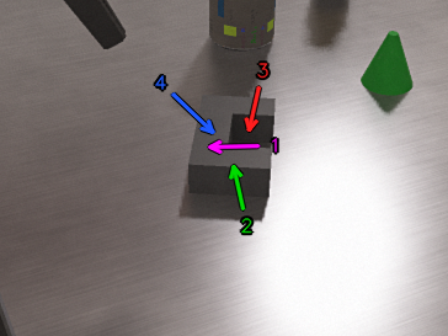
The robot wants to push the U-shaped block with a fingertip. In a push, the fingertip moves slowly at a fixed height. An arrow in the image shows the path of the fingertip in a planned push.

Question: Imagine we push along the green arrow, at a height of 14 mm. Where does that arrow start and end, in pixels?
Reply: From [243, 208] to [233, 166]

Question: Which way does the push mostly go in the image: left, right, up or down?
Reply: up

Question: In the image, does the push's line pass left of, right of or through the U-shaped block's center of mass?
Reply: Through it

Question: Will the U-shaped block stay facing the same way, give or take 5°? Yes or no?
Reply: Yes
